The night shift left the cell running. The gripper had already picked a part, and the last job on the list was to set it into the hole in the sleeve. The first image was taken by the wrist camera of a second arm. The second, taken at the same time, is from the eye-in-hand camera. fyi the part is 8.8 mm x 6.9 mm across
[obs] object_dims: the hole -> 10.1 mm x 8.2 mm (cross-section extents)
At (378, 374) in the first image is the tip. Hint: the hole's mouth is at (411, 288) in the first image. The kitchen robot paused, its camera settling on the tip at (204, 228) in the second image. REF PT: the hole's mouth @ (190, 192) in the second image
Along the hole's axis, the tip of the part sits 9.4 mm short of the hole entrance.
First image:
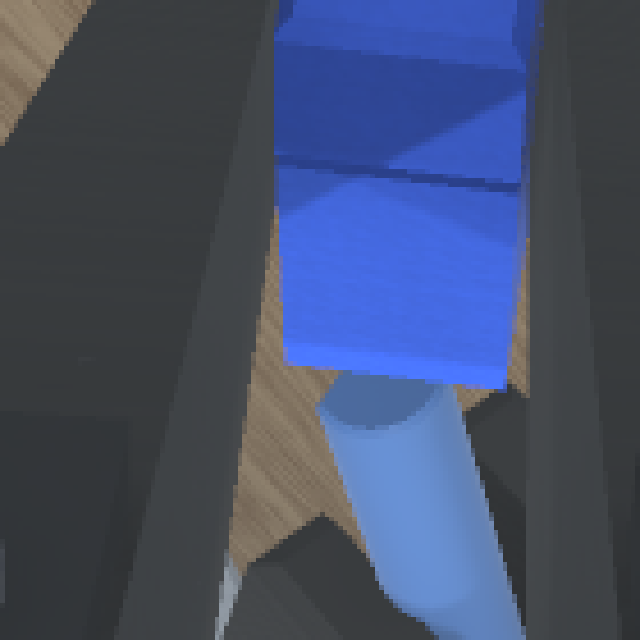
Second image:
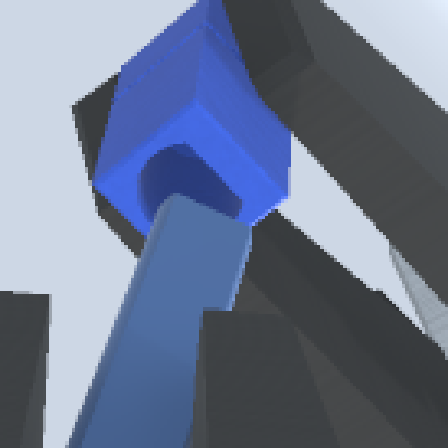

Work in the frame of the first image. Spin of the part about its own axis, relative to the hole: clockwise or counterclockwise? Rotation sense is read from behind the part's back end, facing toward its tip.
counterclockwise
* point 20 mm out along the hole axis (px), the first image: (408, 455)
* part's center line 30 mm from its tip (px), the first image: (451, 600)
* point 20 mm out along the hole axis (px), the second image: (176, 293)
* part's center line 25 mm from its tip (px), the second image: (145, 400)
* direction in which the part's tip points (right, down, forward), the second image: [0.15, -0.61, 0.78]
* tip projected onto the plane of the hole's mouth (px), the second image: (209, 183)
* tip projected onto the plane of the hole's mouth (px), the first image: (378, 291)
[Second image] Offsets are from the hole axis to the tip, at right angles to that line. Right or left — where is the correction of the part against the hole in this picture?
Left
